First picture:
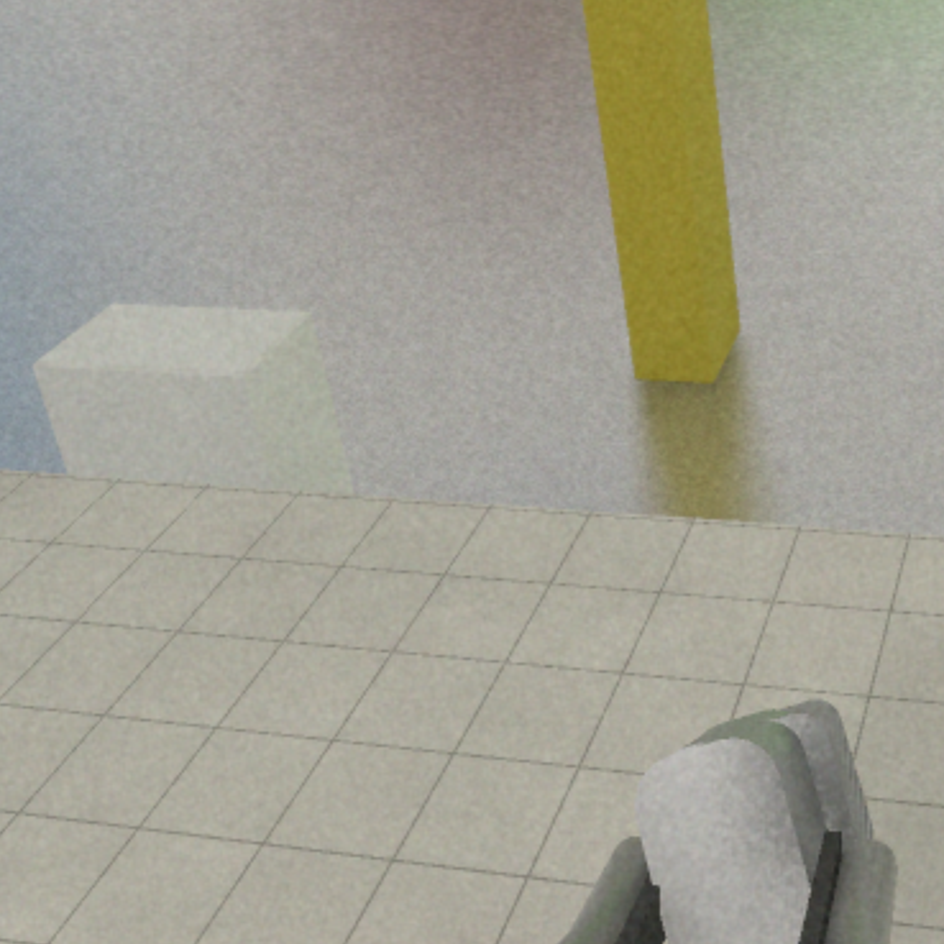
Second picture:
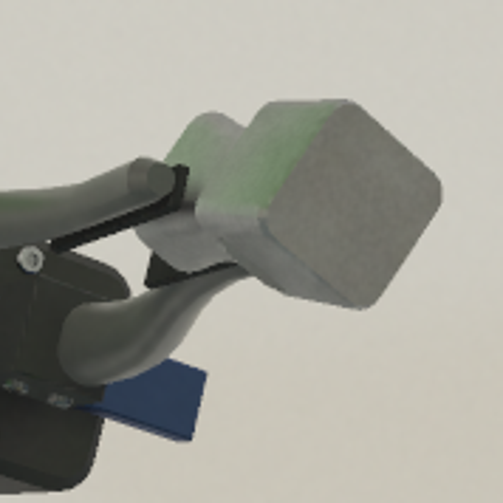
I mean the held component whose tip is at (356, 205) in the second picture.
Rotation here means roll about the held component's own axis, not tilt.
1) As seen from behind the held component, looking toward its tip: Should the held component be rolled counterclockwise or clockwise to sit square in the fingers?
clockwise

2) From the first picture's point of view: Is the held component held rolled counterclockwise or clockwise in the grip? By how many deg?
16.6° counterclockwise
